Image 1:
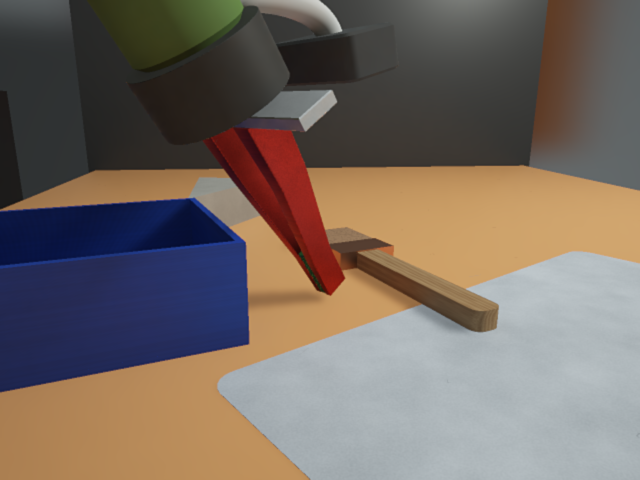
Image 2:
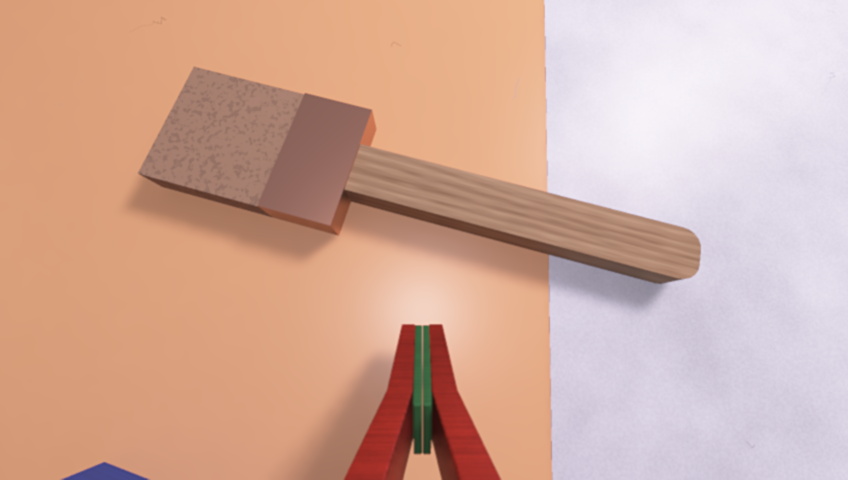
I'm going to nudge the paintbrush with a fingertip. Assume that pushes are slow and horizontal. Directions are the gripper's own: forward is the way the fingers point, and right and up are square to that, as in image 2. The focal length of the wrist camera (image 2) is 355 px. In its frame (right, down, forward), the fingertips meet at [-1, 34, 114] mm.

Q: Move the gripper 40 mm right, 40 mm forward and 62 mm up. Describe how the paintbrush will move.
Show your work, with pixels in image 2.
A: The push goes from [422, 345] to [529, 137].
In image 2, it goes mostly up.
The center of mass is at [367, 176].
The push's line passes right of the center of mass.
Pushing up, right of the center of mass, turns it counterclockwise.
Answer: It slides, and turns counterclockwise by about 25° (seen from above).

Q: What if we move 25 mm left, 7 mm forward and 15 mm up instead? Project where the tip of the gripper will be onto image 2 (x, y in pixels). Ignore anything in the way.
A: [345, 291]

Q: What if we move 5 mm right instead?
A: [436, 345]
